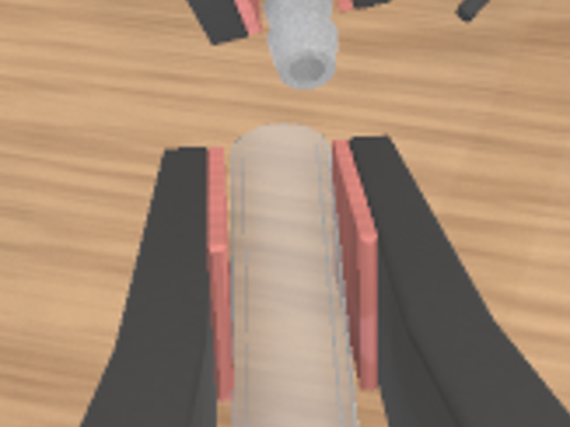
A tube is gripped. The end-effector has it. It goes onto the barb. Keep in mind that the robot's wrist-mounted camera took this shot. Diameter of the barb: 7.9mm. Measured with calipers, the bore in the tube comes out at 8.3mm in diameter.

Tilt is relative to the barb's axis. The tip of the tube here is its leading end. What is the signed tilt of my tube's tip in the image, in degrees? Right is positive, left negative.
2°
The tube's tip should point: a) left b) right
a
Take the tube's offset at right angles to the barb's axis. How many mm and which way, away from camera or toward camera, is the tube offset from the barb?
7.4 mm away from the camera.
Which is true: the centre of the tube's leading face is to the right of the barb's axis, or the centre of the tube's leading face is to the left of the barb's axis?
left
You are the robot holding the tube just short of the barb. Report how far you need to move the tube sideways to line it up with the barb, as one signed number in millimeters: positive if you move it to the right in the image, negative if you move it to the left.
+3.8 mm
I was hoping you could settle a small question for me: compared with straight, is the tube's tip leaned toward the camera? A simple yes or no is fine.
Yes
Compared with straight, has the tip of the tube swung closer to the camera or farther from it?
closer
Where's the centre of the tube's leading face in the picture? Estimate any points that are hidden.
(280, 151)
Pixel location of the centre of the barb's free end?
(306, 70)
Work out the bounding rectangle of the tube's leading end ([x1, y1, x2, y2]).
[230, 121, 330, 179]
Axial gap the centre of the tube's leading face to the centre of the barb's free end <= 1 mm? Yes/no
no
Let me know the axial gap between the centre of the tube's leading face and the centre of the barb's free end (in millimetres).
4.6 mm
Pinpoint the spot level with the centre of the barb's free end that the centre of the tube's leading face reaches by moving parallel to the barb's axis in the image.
(277, 118)
